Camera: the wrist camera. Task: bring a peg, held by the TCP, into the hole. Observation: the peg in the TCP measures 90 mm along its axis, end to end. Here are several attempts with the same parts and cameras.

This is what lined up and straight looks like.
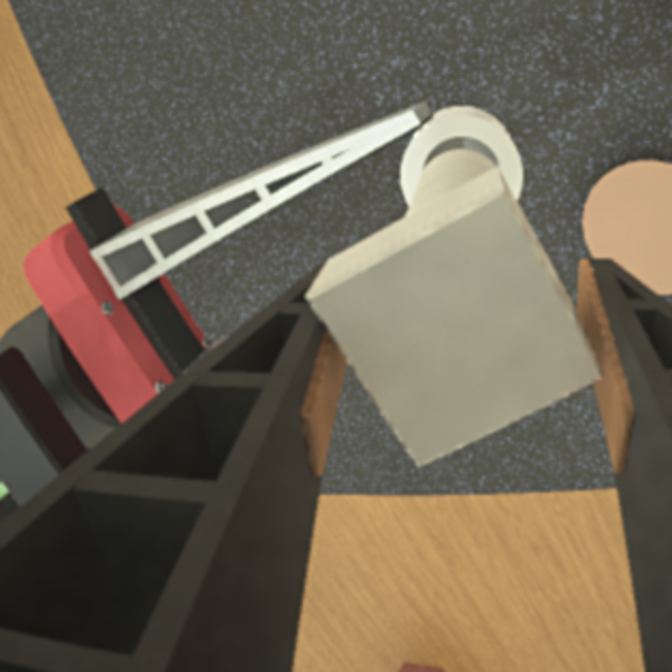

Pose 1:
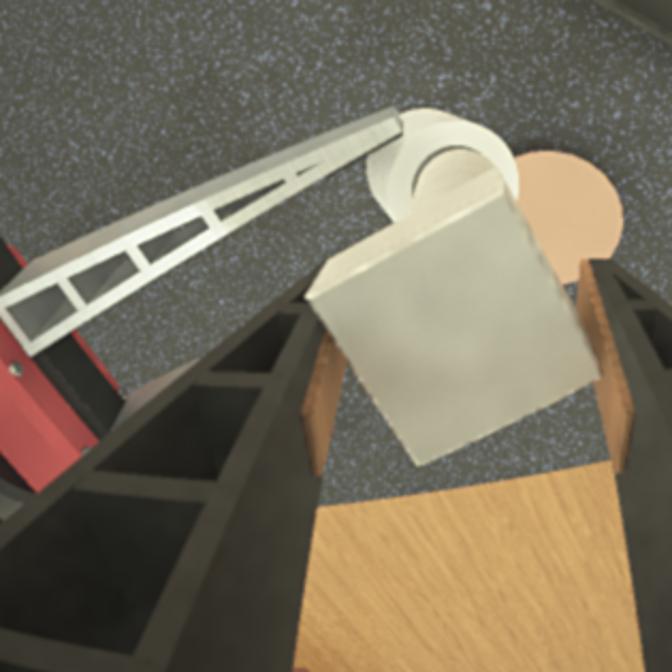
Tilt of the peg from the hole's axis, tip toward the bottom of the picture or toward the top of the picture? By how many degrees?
1 degree down

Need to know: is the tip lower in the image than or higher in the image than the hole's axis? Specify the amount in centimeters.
0.01 cm lower

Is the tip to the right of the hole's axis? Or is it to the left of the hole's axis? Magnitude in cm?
0.01 cm right

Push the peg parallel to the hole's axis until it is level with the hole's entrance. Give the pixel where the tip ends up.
(455, 189)

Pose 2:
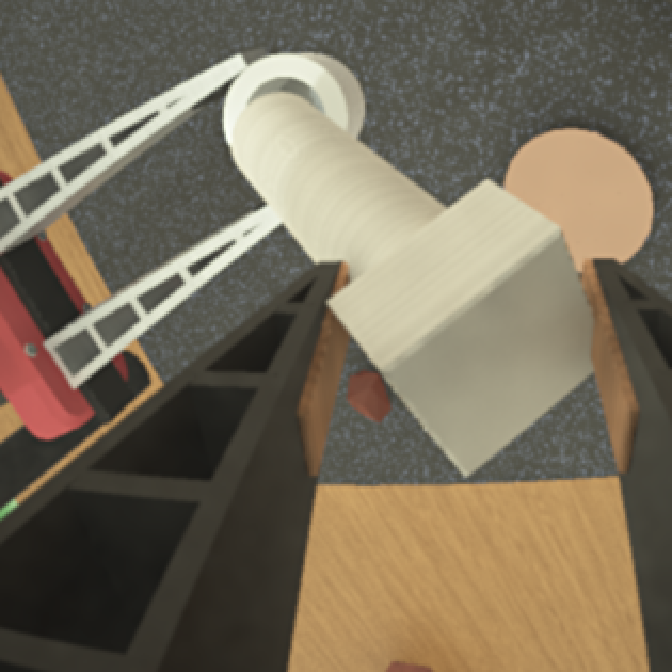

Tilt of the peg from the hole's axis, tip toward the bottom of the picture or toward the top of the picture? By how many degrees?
13 degrees up

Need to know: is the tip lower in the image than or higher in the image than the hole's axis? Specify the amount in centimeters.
0.21 cm lower

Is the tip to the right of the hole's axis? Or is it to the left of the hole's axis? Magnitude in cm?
0.43 cm right

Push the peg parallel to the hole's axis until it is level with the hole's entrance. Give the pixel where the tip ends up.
(300, 126)

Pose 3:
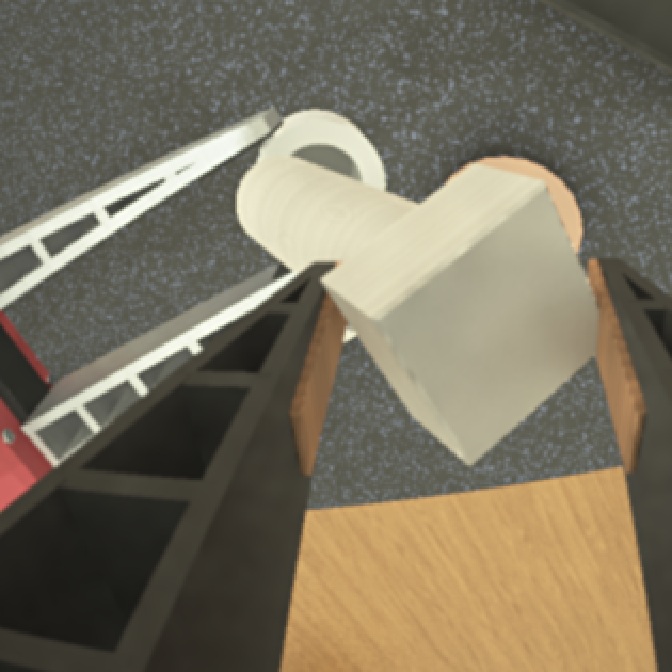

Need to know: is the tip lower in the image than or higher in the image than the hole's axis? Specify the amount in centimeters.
0.05 cm lower

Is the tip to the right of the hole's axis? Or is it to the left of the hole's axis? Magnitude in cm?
0.94 cm left

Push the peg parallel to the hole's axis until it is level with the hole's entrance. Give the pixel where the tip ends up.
(281, 190)

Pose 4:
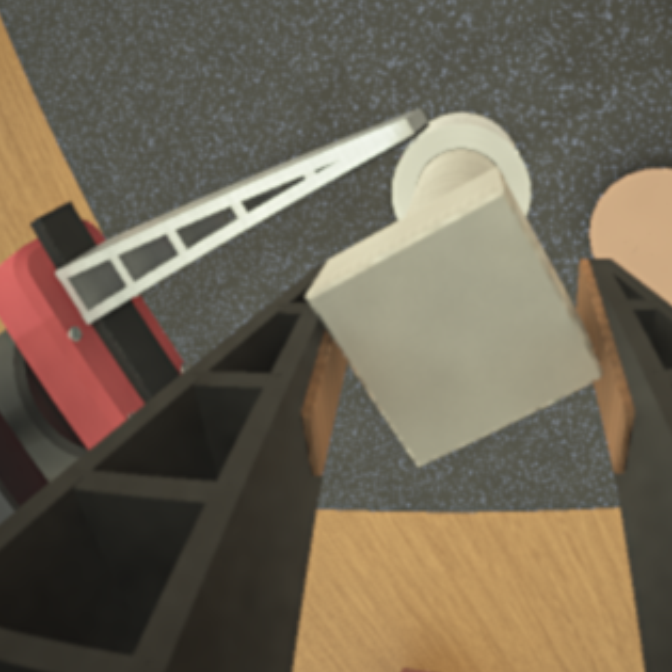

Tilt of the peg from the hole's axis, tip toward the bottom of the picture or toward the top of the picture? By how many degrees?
0 degrees

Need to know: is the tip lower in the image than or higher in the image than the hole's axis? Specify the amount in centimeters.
0.00 cm

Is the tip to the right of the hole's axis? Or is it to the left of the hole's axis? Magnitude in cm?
0.00 cm

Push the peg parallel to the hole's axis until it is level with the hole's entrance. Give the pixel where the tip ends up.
(461, 193)

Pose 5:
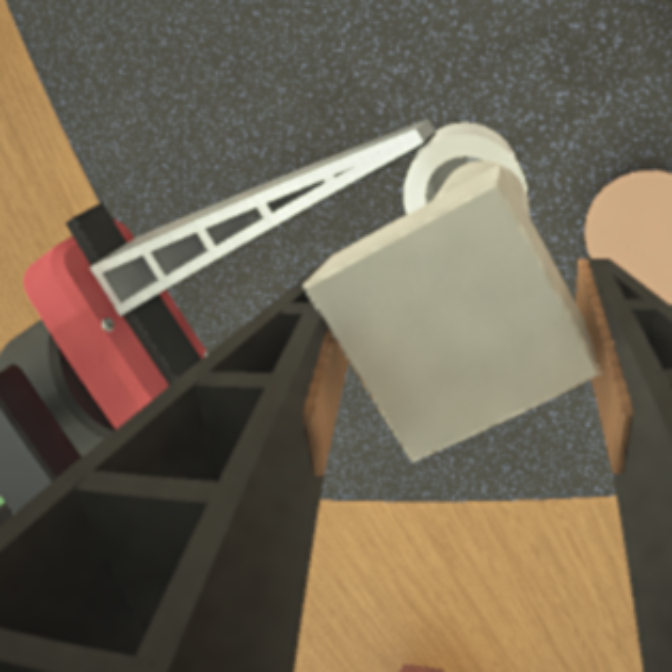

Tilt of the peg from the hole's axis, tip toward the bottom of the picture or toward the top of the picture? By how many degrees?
2 degrees down

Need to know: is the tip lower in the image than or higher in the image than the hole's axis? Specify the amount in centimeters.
0.22 cm higher

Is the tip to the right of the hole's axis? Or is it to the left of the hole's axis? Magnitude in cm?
0.42 cm right

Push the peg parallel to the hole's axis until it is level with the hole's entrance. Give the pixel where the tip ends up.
(481, 188)

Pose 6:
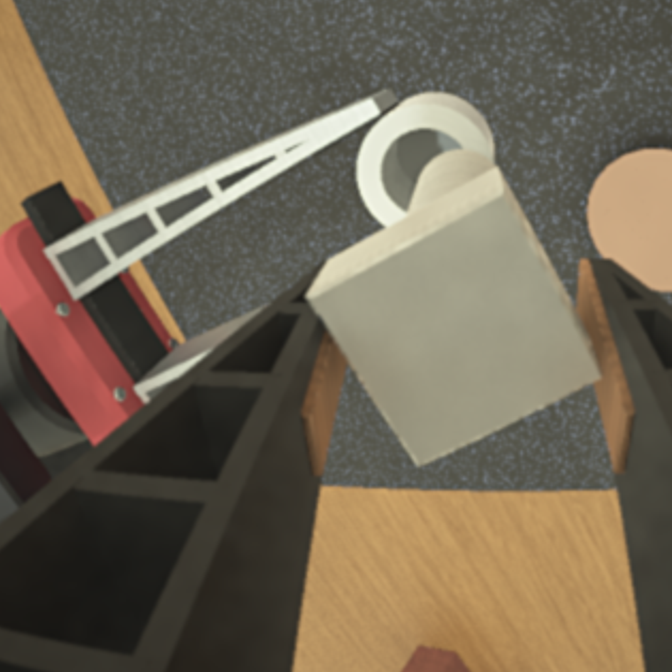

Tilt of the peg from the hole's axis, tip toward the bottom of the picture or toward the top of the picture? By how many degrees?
2 degrees down

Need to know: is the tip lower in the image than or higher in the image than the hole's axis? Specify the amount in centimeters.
0.46 cm lower

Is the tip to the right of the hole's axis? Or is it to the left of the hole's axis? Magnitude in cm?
0.86 cm right

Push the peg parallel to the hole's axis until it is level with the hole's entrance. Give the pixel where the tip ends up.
(461, 192)

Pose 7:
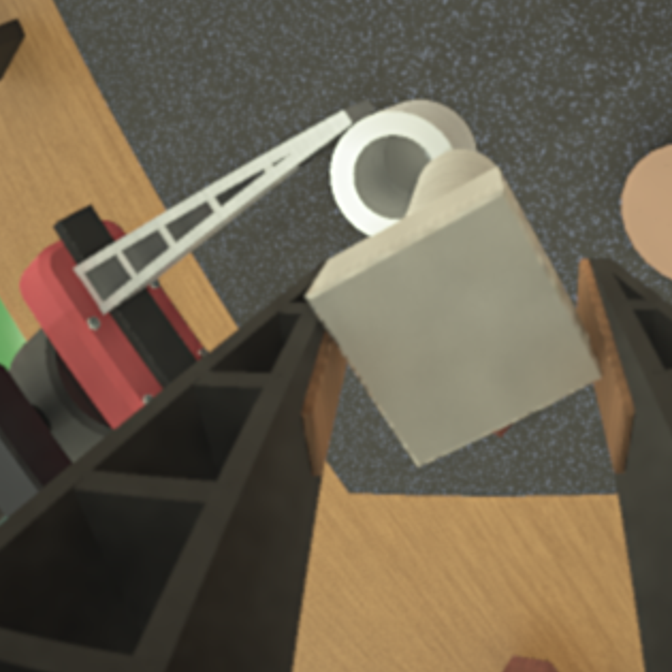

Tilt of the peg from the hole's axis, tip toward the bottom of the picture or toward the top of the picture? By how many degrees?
1 degree down

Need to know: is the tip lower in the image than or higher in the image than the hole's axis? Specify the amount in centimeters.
0.21 cm lower

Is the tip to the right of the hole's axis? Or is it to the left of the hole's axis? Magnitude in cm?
1.75 cm right

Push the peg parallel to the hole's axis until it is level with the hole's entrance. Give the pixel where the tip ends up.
(464, 188)
